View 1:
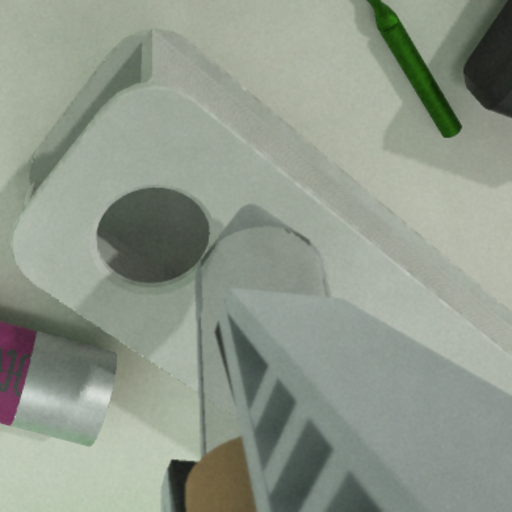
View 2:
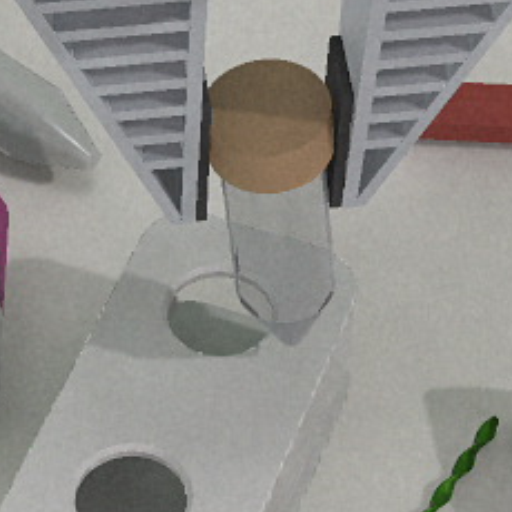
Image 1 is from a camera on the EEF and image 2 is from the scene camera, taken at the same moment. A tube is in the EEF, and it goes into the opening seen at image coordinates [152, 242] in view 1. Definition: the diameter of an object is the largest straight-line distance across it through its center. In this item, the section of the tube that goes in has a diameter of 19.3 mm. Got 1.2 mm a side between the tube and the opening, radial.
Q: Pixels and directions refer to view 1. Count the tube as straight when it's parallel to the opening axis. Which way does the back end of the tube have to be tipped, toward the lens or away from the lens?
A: Toward the lens
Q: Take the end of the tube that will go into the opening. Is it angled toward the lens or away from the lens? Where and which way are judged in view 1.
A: Toward the lens
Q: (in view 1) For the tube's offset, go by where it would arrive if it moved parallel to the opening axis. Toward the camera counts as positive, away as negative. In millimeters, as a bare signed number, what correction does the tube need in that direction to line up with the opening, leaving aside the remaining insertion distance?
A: -7
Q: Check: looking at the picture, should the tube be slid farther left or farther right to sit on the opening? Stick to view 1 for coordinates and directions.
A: Farther left
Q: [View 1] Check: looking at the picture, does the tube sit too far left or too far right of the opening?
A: Too far right
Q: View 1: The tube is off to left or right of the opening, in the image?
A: Right
